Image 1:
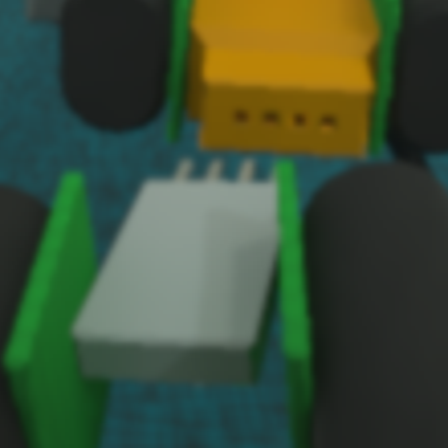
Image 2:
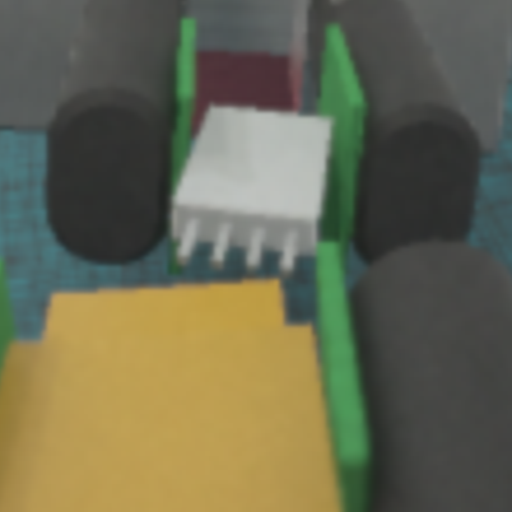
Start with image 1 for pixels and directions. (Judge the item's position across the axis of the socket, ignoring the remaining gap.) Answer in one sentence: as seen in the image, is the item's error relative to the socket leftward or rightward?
Its error is leftward.
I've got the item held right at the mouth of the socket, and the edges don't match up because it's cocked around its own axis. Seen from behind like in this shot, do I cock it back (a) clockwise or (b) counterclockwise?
a
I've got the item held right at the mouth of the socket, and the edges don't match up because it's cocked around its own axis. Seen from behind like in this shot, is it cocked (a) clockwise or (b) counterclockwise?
b
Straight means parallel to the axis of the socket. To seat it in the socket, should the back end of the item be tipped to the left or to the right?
right
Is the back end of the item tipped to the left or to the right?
left
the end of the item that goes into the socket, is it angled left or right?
right
